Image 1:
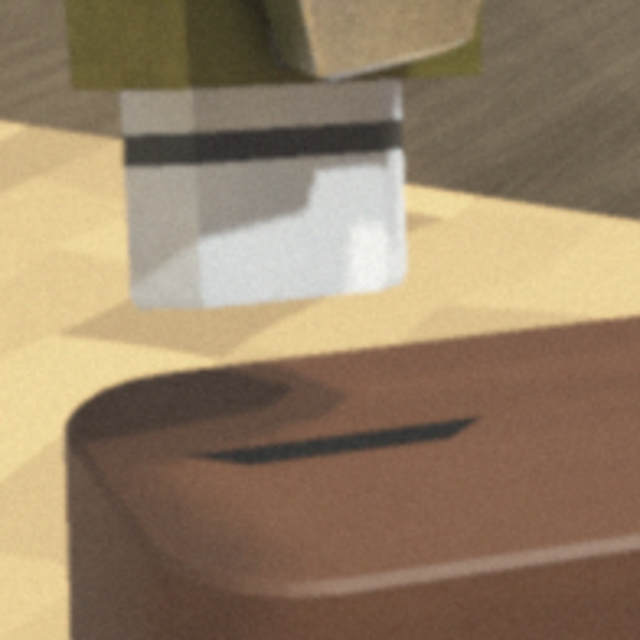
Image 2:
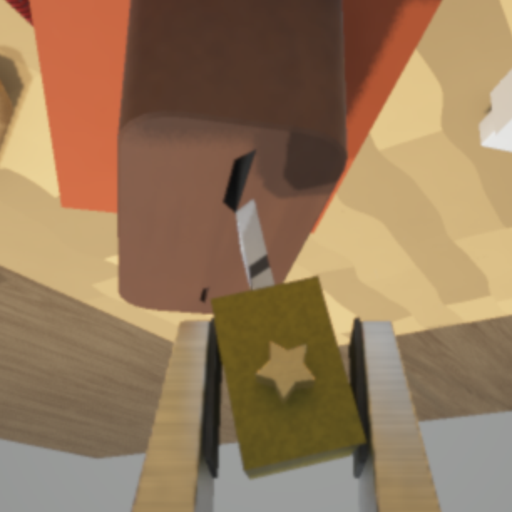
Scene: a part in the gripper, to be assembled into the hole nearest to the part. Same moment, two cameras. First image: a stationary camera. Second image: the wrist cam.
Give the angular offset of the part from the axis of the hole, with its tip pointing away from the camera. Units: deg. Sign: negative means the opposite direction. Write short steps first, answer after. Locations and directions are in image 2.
If it were straight, the part would be seen about 62° from end-on
It's seen about 67° from end-on
Its tail end leans 67 - 62 = 5° away from the camera, so its tip points toward the camera
Answer: -5
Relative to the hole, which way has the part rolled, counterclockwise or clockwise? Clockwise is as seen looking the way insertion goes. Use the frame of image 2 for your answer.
counterclockwise
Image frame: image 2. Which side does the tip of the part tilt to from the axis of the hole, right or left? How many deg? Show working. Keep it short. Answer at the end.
Tip at (246, 227)
30 mm back along its center line: (282, 378)
If it were straight, that would be at (243, 379)
The difference has a component of 39.0 px right
At about 5.62 px/mm, that's 39.0 / 5.62 = 6.9 mm
Its tail end leans asin(6.9 / 30) = 13° that way, so its tip points left
Answer: left, 13 degrees
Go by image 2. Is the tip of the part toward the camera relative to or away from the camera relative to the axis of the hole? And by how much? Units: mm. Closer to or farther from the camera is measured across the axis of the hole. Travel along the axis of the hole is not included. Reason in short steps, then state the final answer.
Image 2: tip at (246, 227), hole at (236, 183)
Image 1: tip at (284, 297), hole at (343, 443)
Let g be the gap along the axis, d the offset away from image 2's camera, and s the offset to the right in image 2
s ≈ 2.1 mm
In image 2 it looks 8.2 mm out along the axis: 0.85 g + 0.52 d = 8.2
In image 1 it looks -4.5 mm across the axis (right is positive): 0.88 d - 0.48 s = -4.5
Solving: g = 12.1 mm, d = -4.0 mm
Answer: toward, 4.0 mm
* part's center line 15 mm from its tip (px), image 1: (276, 101)
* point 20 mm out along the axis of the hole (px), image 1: (345, 199)
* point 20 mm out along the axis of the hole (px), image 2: (234, 274)
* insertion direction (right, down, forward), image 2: [0.00, -0.94, 0.34]
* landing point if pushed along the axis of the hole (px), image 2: (247, 172)
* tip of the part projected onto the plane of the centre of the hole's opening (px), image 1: (284, 443)
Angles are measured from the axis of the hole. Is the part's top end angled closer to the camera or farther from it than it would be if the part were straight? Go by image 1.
It's angled farther from the camera.
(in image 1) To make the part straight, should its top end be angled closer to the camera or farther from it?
It should be angled closer to the camera.
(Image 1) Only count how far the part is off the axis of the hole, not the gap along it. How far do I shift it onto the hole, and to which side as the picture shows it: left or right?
4.5 mm to the right
